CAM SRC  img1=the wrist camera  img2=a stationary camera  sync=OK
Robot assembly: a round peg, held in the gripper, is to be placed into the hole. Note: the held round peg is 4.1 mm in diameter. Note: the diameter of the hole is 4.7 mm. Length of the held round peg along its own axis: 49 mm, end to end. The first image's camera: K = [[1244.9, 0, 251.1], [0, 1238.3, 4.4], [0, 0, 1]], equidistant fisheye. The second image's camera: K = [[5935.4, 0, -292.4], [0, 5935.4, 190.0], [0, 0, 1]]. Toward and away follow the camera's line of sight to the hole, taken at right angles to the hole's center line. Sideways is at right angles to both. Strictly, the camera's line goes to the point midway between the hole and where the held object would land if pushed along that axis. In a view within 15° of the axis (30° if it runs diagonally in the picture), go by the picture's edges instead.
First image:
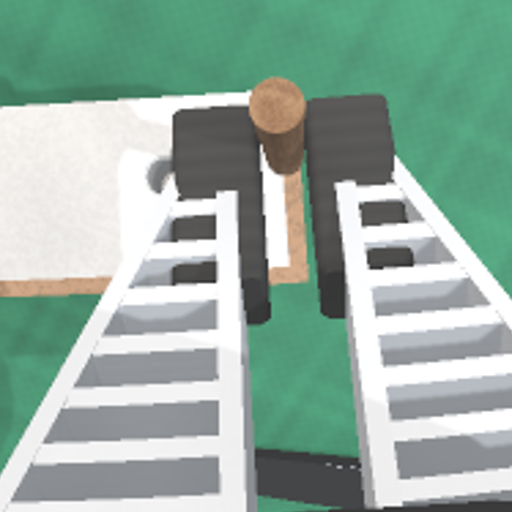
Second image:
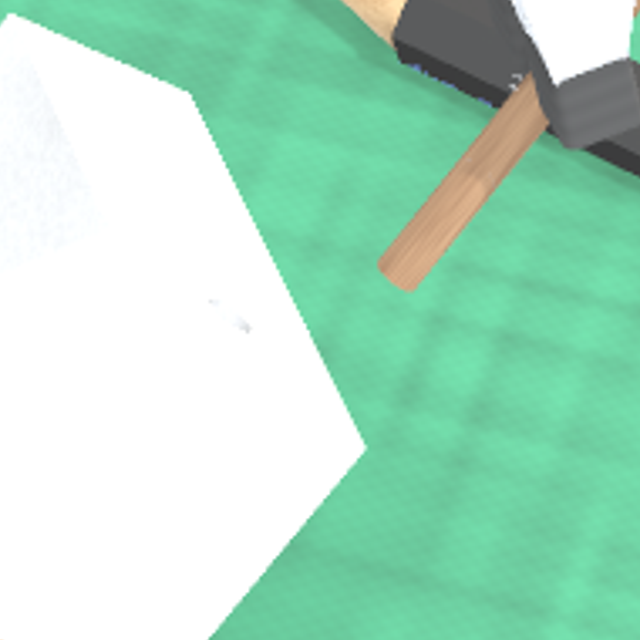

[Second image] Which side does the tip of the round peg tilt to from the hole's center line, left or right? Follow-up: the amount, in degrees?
0°

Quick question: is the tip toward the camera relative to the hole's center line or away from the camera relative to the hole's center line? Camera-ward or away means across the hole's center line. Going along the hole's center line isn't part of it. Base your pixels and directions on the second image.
toward

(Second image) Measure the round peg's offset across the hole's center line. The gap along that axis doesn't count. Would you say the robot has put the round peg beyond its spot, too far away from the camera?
No
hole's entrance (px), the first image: (164, 176)
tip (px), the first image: (284, 158)
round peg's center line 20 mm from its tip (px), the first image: (282, 141)
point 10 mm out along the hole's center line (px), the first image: (156, 171)
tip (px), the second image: (395, 275)
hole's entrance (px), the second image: (232, 312)
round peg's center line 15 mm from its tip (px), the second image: (497, 150)
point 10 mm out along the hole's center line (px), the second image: (296, 232)
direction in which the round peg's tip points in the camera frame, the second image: [-0.55, 0.74, 0.39]
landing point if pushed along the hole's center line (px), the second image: (281, 415)
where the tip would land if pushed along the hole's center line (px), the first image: (285, 169)
